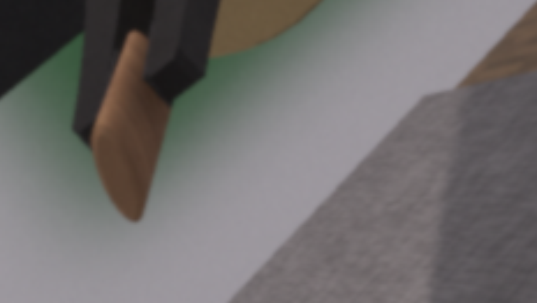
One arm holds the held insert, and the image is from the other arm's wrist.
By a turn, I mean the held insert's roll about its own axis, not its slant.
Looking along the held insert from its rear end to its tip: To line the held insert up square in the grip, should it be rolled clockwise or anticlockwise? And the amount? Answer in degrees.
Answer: Clockwise, 23 degrees
